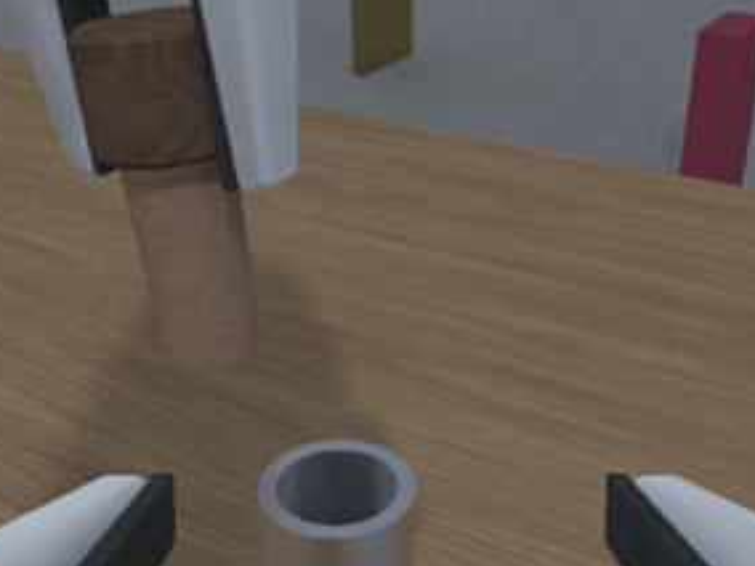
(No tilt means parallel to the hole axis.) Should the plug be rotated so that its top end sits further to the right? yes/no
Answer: yes

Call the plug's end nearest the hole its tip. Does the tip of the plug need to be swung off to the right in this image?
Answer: No.

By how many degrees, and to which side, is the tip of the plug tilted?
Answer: 4° to the right

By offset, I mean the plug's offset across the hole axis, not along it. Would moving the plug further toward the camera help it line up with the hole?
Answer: Yes

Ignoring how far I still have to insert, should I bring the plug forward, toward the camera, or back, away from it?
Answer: I should bring it forward.

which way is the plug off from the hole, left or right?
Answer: left

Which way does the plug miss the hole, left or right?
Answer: left

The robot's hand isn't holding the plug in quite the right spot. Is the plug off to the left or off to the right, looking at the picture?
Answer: It's off to the left.

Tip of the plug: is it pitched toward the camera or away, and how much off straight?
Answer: Toward, 5°
